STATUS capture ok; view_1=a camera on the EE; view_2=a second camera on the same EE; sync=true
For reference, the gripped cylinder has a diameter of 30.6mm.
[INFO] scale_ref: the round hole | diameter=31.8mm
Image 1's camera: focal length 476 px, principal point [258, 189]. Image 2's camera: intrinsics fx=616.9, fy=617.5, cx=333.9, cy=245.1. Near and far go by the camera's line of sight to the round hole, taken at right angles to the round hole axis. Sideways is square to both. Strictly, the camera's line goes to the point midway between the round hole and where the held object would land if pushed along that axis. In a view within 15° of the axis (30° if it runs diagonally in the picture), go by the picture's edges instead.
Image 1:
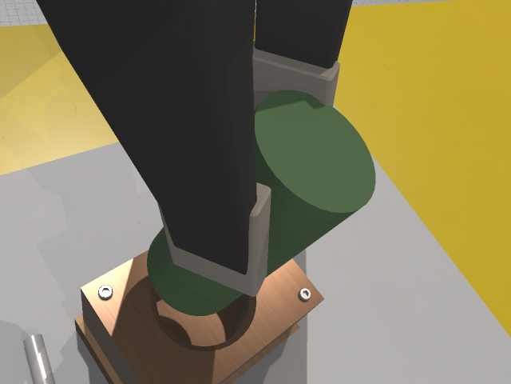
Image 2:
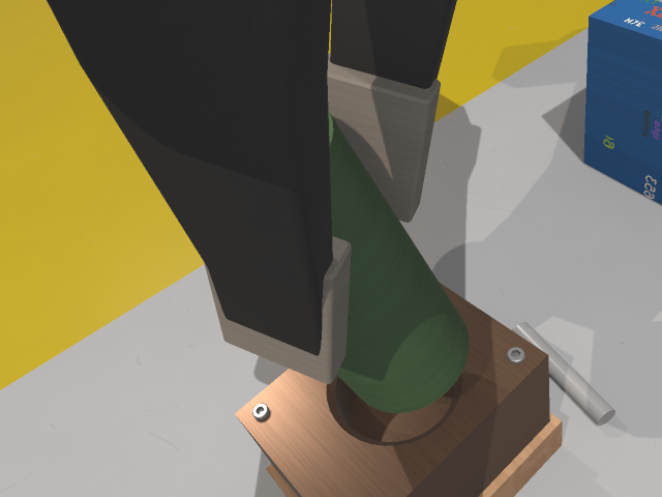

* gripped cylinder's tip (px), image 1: [195, 267]
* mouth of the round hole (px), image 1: [205, 296]
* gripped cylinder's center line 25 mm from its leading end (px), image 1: [231, 231]
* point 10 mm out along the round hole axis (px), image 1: [210, 285]
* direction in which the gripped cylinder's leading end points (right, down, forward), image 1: [-0.49, 0.50, 0.72]
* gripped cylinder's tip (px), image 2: [406, 351]
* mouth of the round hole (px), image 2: [392, 380]
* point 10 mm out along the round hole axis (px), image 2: [384, 359]
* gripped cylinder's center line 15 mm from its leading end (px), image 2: [379, 319]
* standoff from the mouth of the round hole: 16.3 mm
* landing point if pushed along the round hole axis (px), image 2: [417, 387]
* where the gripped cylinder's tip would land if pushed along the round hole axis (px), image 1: [187, 285]

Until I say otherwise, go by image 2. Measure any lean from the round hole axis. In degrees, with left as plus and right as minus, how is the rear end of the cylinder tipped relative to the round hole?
+13°

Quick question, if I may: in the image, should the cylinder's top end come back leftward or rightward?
It should come back 13° rightward.

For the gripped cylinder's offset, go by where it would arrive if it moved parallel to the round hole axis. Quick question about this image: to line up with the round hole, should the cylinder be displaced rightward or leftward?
It should be displaced leftward.

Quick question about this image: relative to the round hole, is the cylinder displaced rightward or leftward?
It's displaced rightward.

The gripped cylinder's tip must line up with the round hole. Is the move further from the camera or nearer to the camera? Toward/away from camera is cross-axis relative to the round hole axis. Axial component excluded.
further

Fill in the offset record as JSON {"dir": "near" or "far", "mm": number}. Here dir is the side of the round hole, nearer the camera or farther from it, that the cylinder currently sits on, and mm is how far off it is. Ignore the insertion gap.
{"dir": "near", "mm": 4.2}

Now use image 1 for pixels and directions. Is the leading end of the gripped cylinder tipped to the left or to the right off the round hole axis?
left

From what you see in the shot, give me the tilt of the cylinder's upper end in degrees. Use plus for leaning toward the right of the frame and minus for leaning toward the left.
12°
